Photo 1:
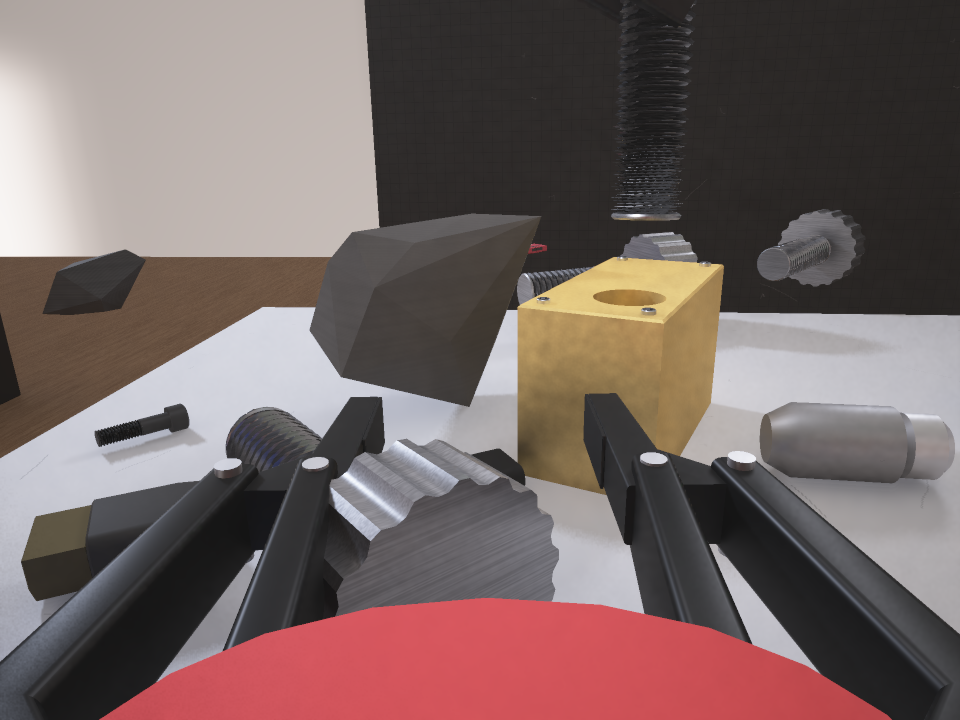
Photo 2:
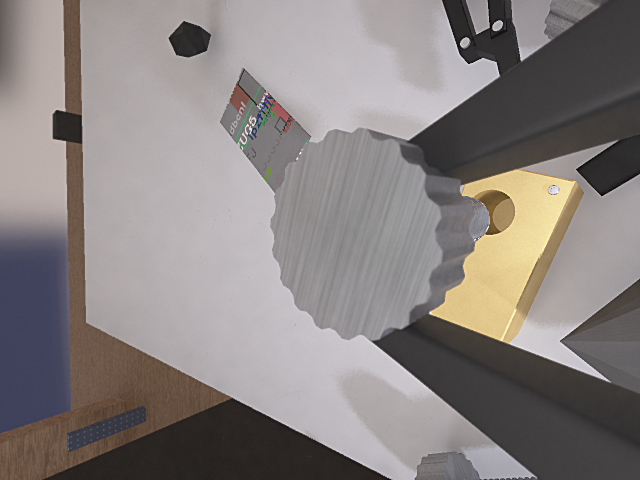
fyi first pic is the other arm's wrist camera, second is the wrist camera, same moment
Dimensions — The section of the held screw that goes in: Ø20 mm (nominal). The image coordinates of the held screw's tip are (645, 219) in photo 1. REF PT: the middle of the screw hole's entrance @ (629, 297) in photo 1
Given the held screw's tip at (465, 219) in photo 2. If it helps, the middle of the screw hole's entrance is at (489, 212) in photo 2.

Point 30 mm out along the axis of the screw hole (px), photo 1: (634, 190)
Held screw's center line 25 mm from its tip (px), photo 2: (442, 223)
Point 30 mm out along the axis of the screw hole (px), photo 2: (468, 208)
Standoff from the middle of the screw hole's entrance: 21.8 mm
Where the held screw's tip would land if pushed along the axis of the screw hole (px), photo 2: (481, 221)
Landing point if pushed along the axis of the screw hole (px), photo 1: (641, 294)
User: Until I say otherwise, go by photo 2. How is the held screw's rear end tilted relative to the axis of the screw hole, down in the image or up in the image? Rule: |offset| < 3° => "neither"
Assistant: Down
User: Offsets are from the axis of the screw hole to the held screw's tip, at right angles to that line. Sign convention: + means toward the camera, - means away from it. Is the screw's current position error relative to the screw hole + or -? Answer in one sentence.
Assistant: The error is -.
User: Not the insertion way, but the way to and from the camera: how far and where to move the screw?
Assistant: 2.9 mm closer to the camera
